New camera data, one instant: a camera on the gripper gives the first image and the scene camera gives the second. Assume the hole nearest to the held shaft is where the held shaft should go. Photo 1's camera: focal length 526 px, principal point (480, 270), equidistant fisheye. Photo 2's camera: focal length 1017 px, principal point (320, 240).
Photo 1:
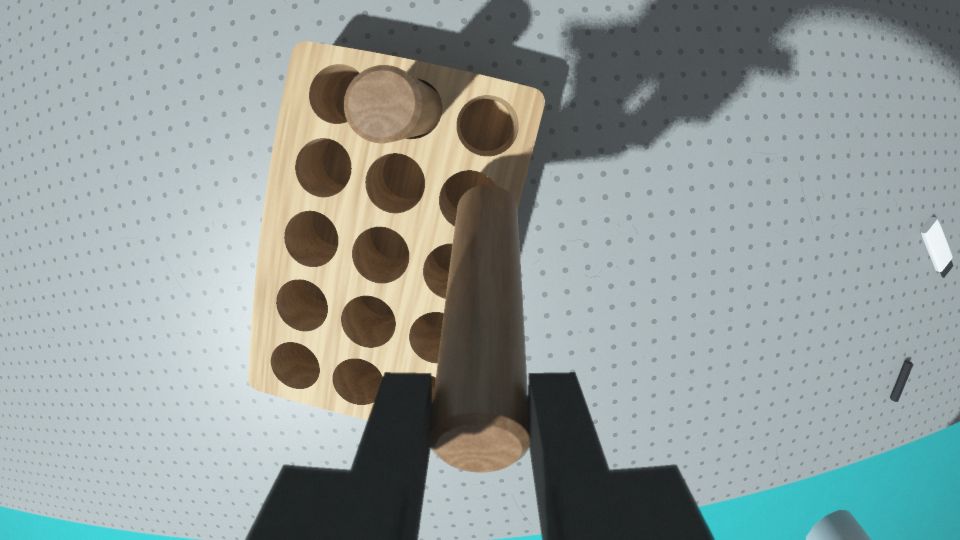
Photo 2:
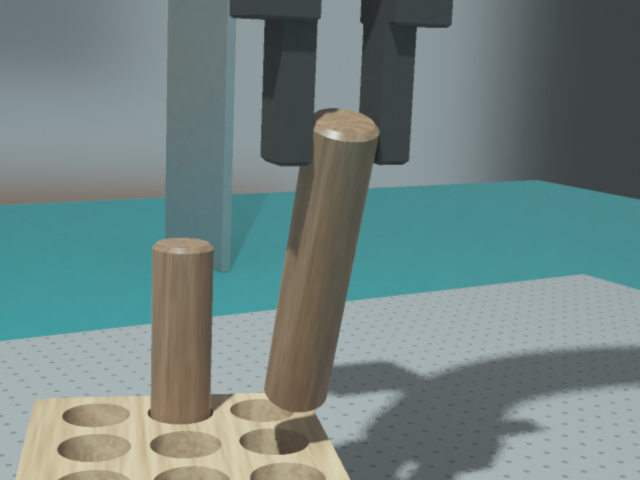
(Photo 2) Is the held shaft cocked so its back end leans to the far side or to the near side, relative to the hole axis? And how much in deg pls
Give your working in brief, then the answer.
If it were straight, the held shaft would be seen about 70° from end-on
It's seen about 52° from end-on
Its back end leans 70 - 52 = 18° to the near side, so its tip points to the far side
Answer: near side, 18°
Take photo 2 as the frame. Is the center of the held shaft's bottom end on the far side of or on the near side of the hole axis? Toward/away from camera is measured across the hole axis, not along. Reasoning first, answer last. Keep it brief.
Tip at (294, 395), hole at (274, 441)
Gap along the axis ≈ 18.8 mm
Pushed straight in, it lands at (293, 439)
Its miss has a component of 2.3 px to the far side
Scale that way ≈ 0.95 px/mm
Offset = 2.3 / 0.95 = 2.4 mm
Answer: far side
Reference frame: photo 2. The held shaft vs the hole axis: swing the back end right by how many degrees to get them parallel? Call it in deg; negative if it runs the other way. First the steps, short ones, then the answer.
Tip at (294, 395)
50 mm back along its center line: (313, 290)
If it were straight, that would be at (299, 273)
The difference has a component of 14.0 px right
At about 2.61 px/mm, that's 14.0 / 2.61 = 5.4 mm
Its back end leans asin(5.4 / 50) = 6° that way, so its tip points left
Answer: -6
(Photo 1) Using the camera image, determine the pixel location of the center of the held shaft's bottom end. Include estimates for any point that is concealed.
(487, 209)
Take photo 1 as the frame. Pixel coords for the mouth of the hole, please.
(469, 200)
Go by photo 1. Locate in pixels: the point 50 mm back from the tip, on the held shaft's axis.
(484, 280)
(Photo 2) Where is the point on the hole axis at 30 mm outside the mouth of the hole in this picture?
(276, 369)
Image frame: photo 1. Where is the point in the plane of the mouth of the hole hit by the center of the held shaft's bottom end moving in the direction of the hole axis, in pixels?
(486, 202)
